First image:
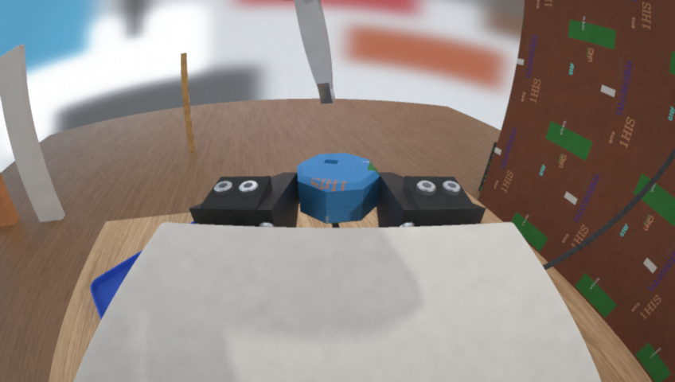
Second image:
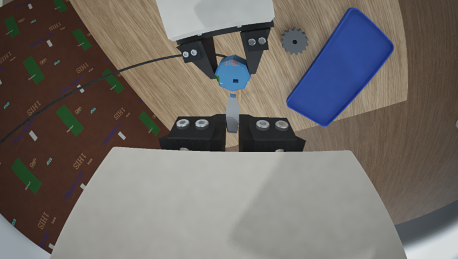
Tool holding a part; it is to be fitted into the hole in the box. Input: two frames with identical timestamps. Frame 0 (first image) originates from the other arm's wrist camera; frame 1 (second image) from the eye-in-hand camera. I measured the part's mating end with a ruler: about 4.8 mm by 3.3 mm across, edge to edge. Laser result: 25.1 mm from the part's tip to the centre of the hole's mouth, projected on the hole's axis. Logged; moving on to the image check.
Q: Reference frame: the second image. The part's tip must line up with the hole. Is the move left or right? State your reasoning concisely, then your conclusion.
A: Tip at (232, 95), hole at (235, 81)
Gap along the axis ≈ 25.1 mm
Pushed straight in, it lands at (236, 81)
Its miss has a component of 1.4 px right
Scale that way ≈ 1.05 px/mm
Offset = 1.4 / 1.05 = 1.3 mm
Answer: left
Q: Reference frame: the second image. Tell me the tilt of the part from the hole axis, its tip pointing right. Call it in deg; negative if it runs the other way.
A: -6
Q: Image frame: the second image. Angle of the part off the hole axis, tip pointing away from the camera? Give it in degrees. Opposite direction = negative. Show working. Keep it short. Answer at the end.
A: Tip at (232, 95)
50 mm back along its center line: (232, 128)
If it were straight, that would be at (220, 138)
The difference has a component of 11.9 px closer to the camera
At about 1.13 px/mm, that's 11.9 / 1.13 = 10.5 mm
Its tail end leans asin(10.5 / 50) = 12° that way, so its tip points farther from the camera
Answer: 12
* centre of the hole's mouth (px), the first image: (331, 161)
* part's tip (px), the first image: (328, 102)
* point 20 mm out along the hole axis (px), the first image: (331, 115)
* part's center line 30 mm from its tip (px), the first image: (312, 26)
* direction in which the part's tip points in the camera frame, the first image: [0.17, 0.77, 0.61]
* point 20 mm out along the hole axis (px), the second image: (232, 91)
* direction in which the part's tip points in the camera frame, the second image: [0.02, -0.56, 0.83]
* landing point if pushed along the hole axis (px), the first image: (328, 161)
